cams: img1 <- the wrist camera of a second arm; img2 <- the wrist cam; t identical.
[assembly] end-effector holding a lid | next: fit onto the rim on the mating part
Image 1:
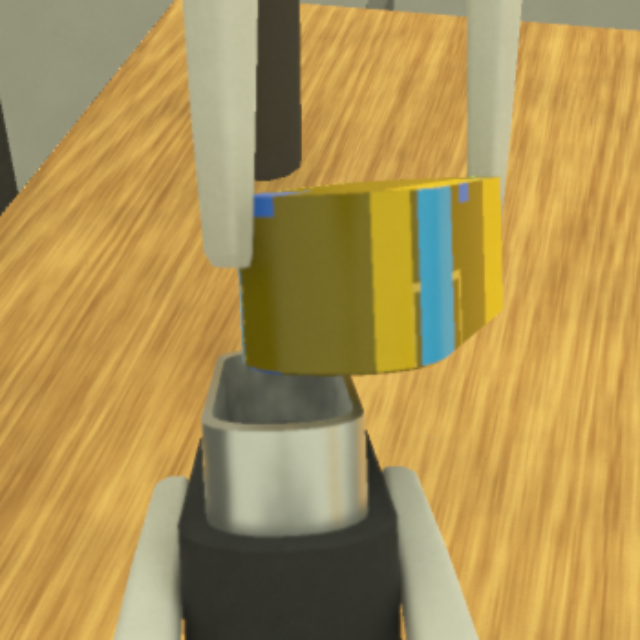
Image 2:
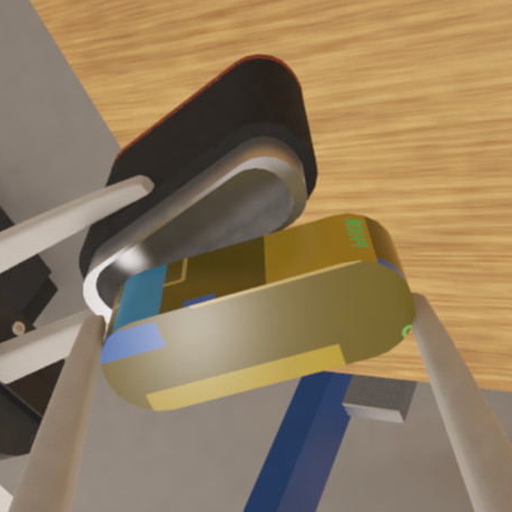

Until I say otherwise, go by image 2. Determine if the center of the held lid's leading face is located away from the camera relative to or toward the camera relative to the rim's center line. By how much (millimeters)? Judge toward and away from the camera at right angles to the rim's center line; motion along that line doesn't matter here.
7 mm away

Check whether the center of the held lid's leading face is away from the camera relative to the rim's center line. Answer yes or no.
Yes

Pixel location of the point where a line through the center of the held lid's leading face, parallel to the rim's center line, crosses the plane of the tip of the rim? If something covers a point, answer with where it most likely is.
(253,275)

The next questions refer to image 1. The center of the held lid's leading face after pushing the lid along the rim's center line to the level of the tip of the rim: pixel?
(389,367)

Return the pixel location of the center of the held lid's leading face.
(388,333)

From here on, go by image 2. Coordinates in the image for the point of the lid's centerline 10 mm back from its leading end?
(254,313)

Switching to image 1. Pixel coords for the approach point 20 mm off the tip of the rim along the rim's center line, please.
(273,220)

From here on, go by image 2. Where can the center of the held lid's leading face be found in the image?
(253,286)

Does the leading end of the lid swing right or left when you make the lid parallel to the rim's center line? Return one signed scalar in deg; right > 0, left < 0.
0

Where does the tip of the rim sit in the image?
(191,246)

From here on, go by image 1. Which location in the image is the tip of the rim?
(280,381)

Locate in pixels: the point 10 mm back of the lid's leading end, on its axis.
(385,255)

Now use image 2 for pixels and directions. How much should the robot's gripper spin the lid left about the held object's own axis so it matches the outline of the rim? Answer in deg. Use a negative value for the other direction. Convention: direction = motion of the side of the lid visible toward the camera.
19

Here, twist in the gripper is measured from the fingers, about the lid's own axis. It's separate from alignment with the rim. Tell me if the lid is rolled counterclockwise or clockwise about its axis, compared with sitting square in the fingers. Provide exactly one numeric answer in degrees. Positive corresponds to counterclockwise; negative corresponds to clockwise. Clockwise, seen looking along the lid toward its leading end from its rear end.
15

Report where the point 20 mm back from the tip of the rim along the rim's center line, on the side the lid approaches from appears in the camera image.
(184,298)

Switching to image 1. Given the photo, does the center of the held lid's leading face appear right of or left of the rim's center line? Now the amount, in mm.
14 mm right

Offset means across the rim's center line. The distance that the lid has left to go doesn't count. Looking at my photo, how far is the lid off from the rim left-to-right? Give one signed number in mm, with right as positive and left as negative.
+14 mm
